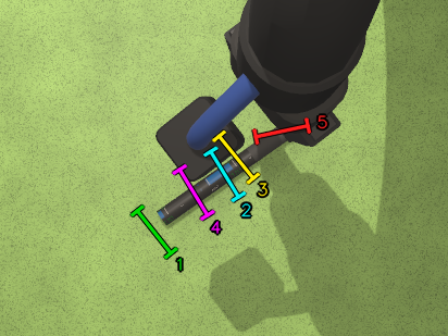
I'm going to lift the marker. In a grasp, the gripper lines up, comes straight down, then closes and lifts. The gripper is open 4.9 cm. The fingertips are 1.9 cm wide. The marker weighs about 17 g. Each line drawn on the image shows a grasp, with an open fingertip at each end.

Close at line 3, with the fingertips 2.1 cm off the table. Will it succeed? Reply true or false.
false
